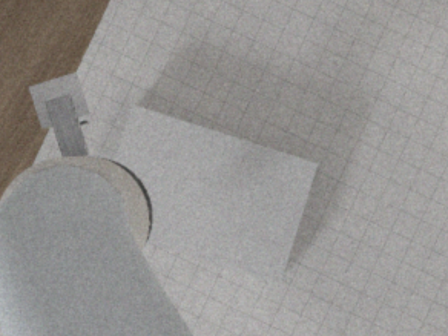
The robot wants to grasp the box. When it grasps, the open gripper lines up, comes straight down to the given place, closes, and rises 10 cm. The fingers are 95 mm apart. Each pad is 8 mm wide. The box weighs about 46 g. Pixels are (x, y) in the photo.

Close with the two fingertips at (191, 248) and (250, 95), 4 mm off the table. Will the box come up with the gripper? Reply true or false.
false
